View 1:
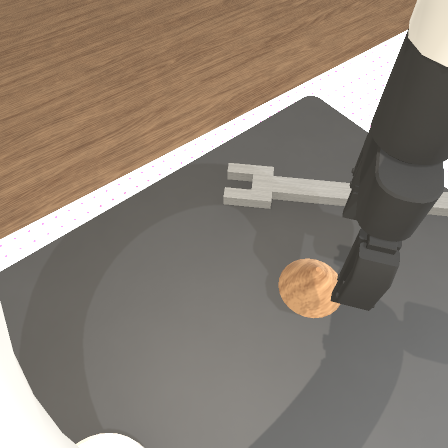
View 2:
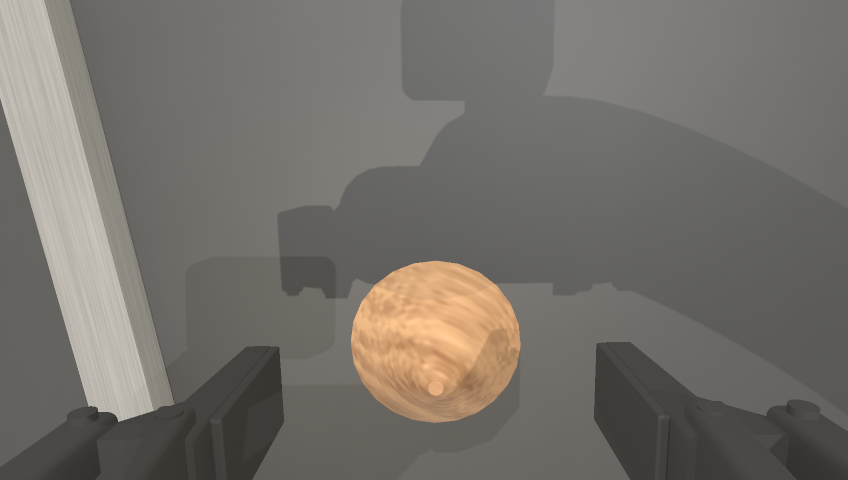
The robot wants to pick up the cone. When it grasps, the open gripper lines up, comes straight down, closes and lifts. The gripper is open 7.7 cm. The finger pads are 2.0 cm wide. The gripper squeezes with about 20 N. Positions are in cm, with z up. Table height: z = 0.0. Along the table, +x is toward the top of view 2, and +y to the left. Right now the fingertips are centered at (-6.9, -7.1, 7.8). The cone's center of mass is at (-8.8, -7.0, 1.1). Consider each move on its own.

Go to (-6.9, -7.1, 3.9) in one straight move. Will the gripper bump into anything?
No.

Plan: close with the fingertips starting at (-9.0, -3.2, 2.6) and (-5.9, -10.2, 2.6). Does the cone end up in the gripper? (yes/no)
no
